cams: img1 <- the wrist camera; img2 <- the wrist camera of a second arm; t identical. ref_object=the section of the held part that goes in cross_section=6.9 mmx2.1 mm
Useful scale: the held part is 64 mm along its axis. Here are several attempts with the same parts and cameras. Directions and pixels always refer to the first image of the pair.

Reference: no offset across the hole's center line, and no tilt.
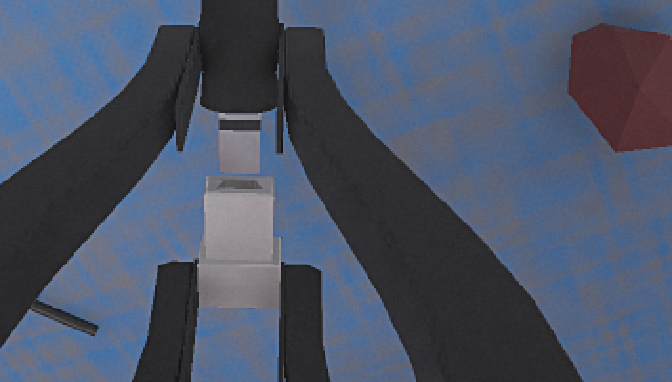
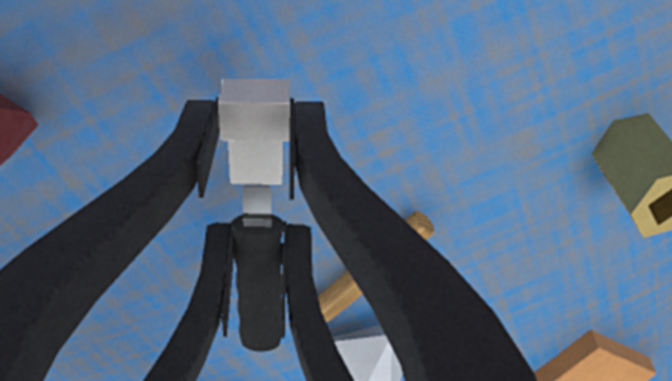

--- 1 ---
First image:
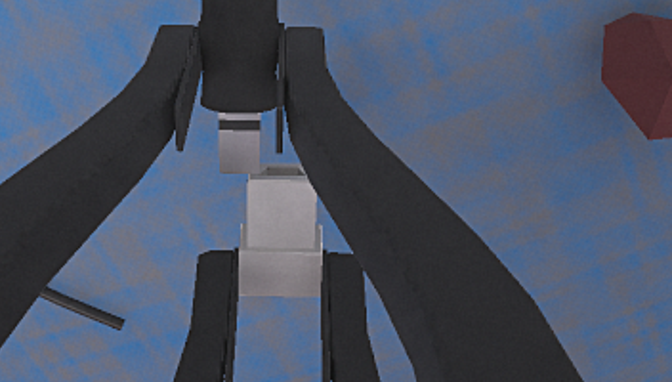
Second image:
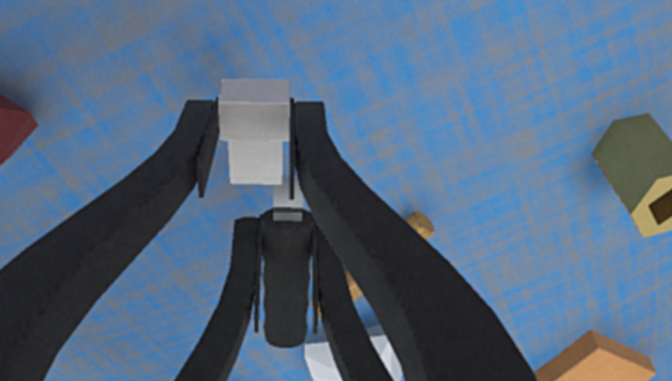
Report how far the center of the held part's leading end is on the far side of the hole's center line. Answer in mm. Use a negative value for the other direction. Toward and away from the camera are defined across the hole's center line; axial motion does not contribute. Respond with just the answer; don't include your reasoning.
-0.2

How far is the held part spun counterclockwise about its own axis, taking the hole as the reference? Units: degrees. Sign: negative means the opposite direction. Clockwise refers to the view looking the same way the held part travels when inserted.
0.0

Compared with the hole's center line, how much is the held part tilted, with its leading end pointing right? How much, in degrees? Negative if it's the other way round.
0.0

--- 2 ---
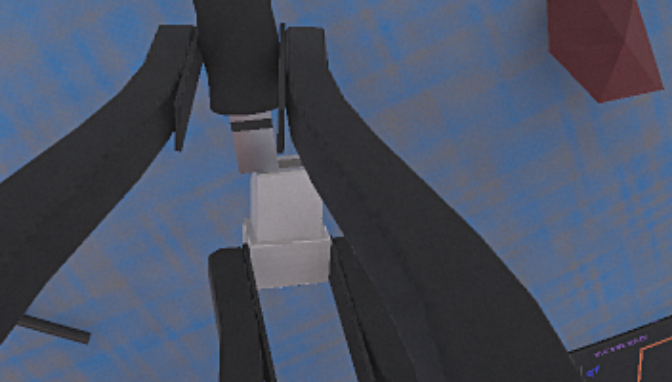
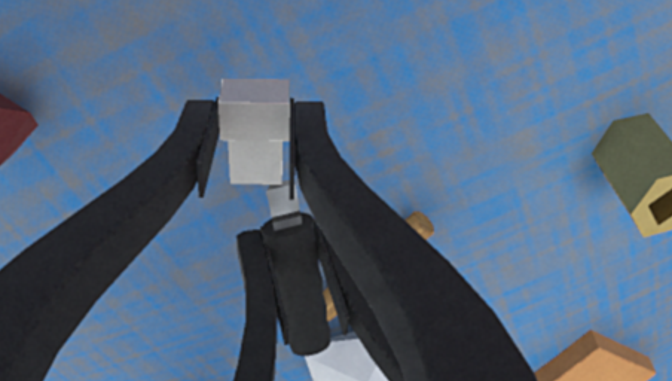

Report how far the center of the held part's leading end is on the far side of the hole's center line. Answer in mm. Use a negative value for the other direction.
-3.2

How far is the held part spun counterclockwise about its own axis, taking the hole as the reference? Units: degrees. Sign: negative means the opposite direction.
-12.4

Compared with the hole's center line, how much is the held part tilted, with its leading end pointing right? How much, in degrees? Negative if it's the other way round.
+8.3

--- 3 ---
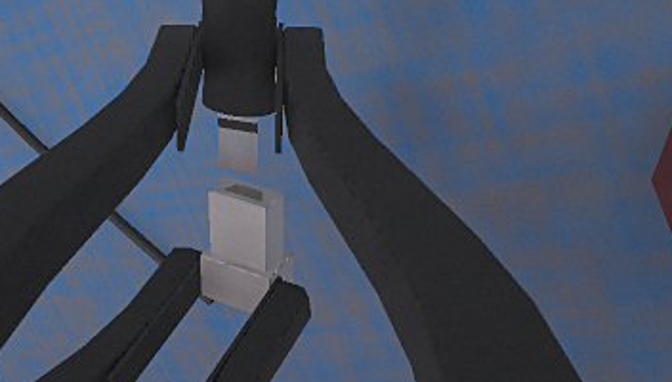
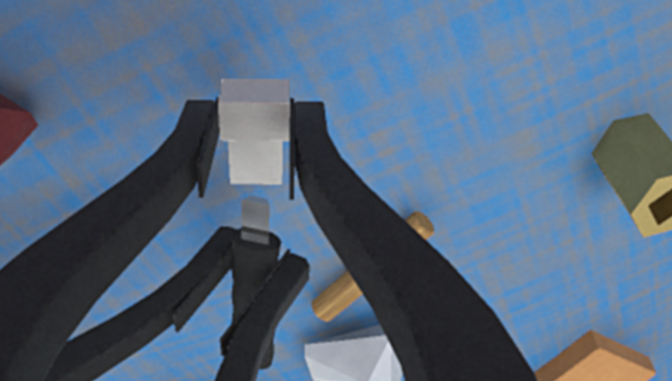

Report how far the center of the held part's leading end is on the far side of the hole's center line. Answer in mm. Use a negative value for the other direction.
-1.5

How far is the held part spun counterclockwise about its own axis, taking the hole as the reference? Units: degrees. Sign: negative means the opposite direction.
+13.7

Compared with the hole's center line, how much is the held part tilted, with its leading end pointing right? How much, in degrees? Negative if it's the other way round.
-0.5

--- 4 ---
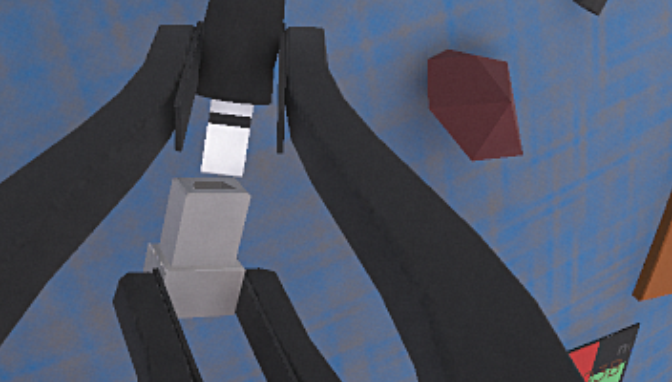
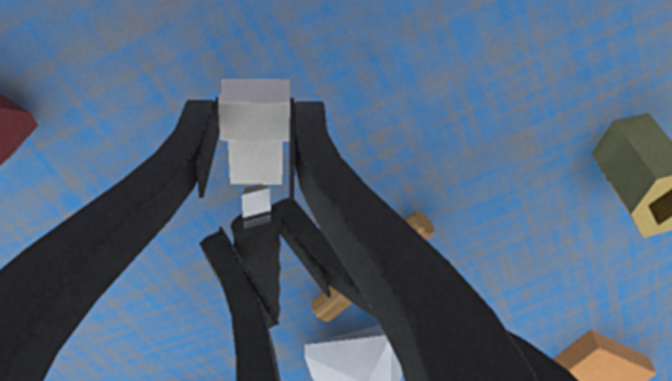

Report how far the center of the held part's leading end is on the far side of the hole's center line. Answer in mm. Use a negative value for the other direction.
-0.8

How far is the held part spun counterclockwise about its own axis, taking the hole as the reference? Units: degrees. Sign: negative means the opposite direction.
-20.1

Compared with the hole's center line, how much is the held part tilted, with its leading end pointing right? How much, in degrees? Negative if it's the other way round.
+3.7
